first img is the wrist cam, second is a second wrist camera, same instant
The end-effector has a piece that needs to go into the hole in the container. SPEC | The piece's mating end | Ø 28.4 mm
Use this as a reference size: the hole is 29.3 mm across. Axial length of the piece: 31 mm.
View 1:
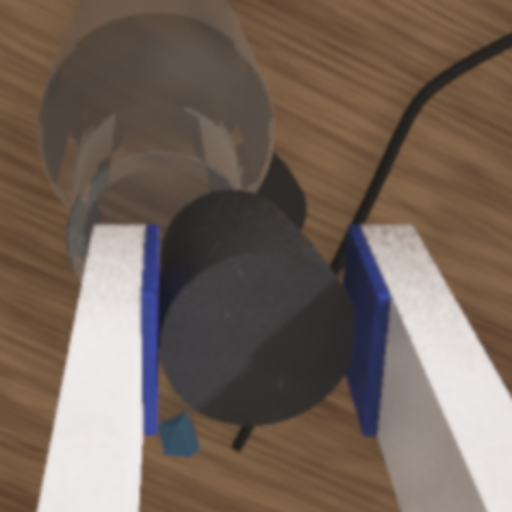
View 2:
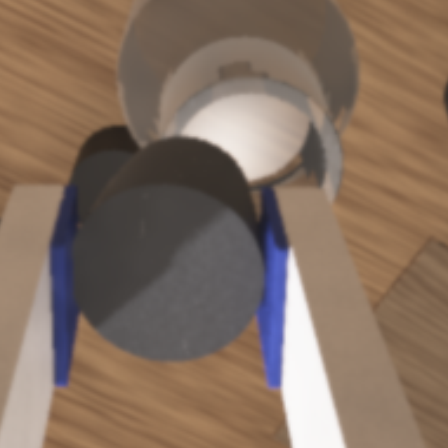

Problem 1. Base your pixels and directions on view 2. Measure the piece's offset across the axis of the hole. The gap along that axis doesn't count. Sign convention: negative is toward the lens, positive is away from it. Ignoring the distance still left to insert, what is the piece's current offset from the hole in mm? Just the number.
1.6
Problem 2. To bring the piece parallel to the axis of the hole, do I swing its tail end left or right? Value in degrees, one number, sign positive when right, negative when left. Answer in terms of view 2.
4
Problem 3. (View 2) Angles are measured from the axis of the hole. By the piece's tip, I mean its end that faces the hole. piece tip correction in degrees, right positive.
-4
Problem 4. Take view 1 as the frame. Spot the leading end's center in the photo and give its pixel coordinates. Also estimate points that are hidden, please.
(227, 252)
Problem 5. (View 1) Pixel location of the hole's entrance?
(159, 240)
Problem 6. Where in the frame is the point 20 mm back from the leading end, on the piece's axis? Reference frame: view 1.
(246, 305)
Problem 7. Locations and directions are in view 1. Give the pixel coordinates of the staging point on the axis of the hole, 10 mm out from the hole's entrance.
(159, 263)
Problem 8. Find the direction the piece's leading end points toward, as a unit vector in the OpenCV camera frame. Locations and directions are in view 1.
[-0.08, -0.38, 0.92]
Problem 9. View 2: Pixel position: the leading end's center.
(183, 199)
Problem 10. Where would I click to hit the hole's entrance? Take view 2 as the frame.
(249, 167)
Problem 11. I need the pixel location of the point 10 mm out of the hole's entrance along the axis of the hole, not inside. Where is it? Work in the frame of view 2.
(251, 186)
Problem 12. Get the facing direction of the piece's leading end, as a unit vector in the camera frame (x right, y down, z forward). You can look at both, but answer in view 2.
[0.10, -0.34, 0.94]
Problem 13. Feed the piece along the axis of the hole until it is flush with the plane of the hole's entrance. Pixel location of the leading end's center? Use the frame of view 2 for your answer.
(184, 178)
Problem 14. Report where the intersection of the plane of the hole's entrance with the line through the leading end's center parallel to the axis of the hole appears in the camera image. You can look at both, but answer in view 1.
(223, 228)
